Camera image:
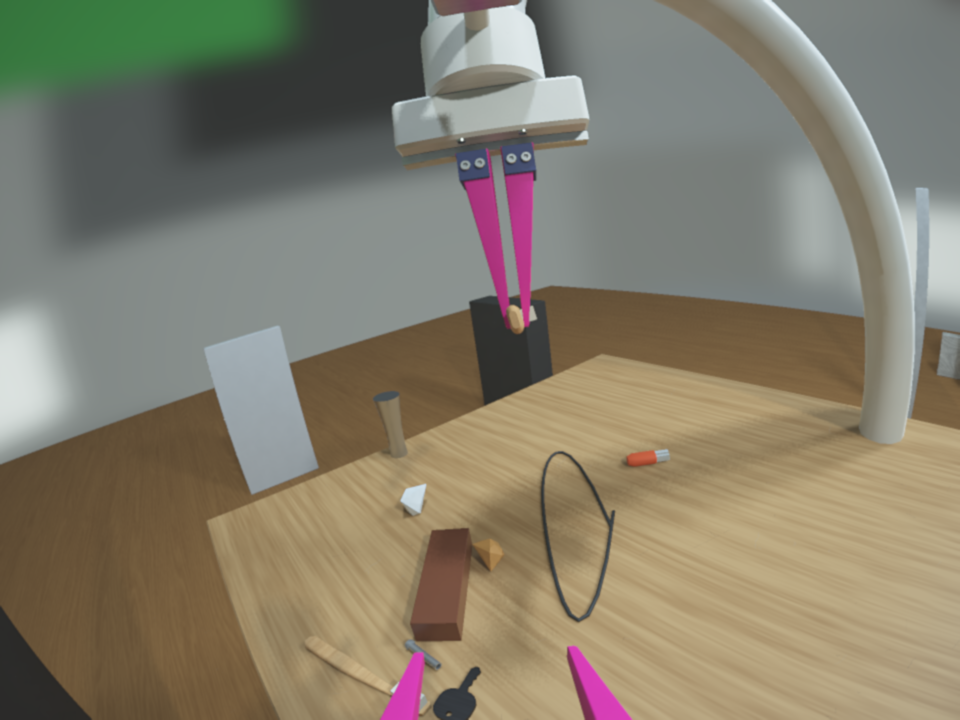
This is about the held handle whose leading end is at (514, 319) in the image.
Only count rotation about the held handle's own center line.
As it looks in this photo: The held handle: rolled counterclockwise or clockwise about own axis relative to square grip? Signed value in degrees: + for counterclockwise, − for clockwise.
10.8
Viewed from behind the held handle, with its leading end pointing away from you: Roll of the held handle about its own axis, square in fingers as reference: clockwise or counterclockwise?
clockwise
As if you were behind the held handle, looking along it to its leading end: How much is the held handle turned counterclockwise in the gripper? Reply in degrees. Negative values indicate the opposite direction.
-10.8
